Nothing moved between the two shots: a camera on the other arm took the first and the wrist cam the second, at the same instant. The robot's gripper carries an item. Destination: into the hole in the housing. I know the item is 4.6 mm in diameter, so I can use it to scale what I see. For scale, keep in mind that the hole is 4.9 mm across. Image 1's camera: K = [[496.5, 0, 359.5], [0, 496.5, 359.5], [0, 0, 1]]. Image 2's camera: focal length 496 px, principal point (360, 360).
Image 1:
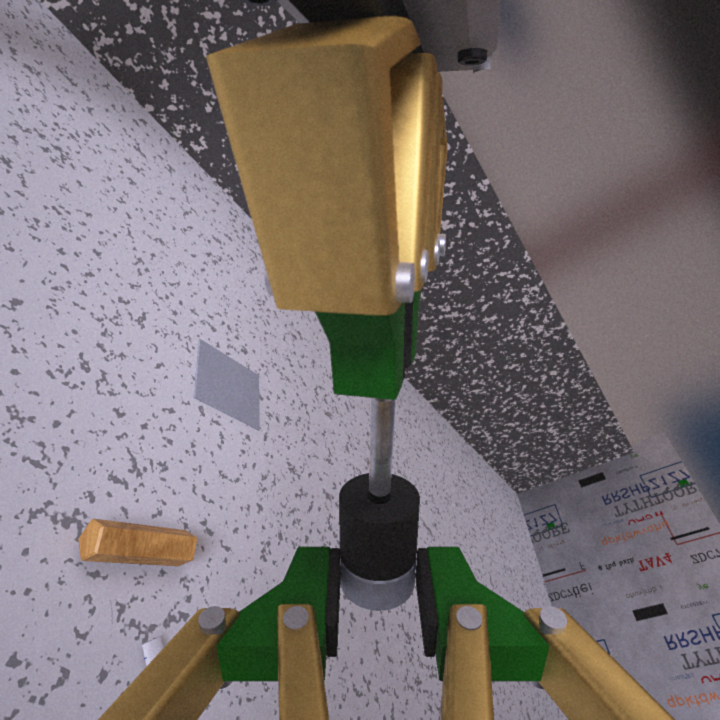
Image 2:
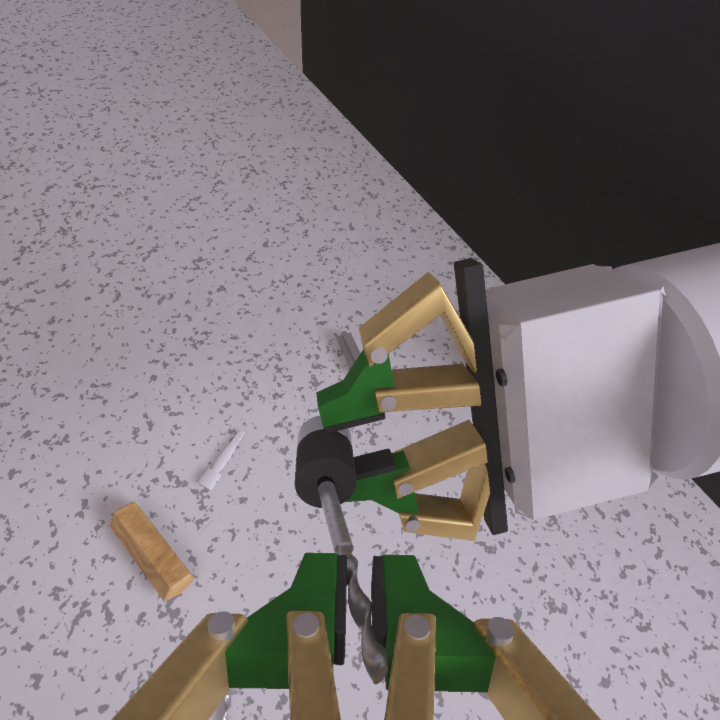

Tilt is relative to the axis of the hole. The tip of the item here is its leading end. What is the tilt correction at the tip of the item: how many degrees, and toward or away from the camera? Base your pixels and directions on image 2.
2° toward the camera

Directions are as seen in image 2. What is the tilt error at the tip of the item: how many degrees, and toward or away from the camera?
2° away from the camera

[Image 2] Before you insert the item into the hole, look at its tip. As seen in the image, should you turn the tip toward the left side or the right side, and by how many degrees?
The right side, 9 degrees

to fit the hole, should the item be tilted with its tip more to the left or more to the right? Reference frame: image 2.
right

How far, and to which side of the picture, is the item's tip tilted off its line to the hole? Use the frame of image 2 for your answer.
9° to the left
